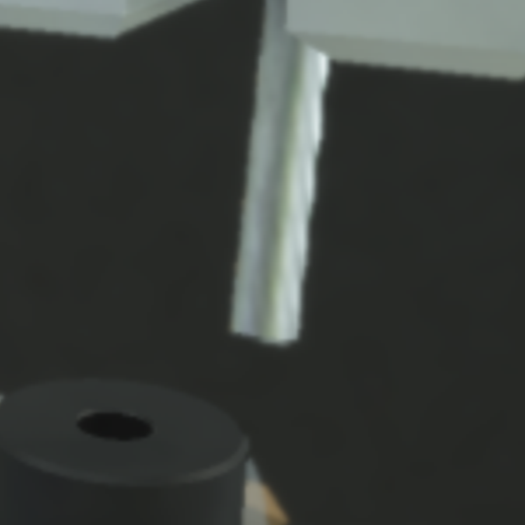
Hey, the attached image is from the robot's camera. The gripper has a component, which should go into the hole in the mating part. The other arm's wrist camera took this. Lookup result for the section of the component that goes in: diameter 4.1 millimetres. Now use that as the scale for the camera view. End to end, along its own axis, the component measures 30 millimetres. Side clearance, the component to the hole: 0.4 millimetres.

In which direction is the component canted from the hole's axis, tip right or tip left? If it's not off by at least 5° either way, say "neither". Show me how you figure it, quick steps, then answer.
Tip at (262, 339)
10 mm back along its center line: (280, 181)
If it were straight, that would be at (275, 184)
The difference has a component of 6.6 px right
At about 16.93 px/mm, that's 6.6 / 16.93 = 0.4 mm
Its back end leans asin(0.4 / 10) = 2° that way, so its tip points left
Answer: neither
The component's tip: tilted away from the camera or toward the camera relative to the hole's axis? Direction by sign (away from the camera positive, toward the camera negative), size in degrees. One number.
-13
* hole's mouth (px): (114, 423)
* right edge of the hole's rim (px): (152, 428)
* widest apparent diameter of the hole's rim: 75 px
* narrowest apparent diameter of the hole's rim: 28 px
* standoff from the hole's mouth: 7.0 mm
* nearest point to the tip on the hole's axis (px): (120, 323)
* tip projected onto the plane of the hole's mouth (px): (254, 442)
